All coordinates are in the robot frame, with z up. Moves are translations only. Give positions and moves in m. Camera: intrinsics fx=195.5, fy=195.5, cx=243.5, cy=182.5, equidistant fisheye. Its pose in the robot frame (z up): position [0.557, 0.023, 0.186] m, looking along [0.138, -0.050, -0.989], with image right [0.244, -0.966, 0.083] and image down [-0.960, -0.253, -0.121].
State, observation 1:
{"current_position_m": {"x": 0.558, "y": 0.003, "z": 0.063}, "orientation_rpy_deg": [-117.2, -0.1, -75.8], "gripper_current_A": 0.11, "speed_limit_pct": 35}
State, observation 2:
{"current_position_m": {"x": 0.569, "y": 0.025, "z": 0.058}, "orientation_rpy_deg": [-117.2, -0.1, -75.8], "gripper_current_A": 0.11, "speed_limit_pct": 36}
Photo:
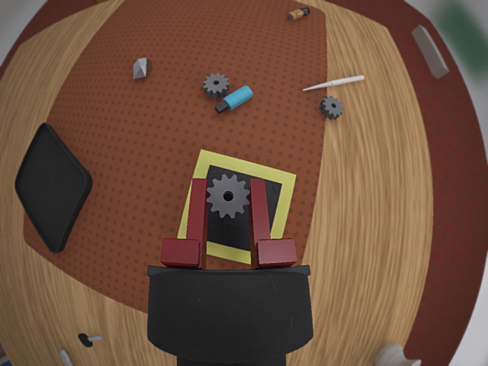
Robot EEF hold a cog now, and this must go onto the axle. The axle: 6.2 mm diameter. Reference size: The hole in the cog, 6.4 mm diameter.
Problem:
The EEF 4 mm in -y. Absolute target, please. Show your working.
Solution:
Now at {"x": 0.569, "y": 0.025, "z": 0.058}
Move by {"x": 0.000, "y": -0.004, "z": 0.000}
x: 0.569 + 0.000 = 0.569
y: 0.025 - 0.004 = 0.021
z: 0.058 + 0.000 = 0.058
=> {"x": 0.569, "y": 0.021, "z": 0.058}
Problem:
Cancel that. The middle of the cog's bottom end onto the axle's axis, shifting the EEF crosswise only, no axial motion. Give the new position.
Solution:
{"x": 0.569, "y": 0.025, "z": 0.058}
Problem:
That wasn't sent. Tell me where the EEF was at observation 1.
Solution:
{"x": 0.558, "y": 0.003, "z": 0.063}
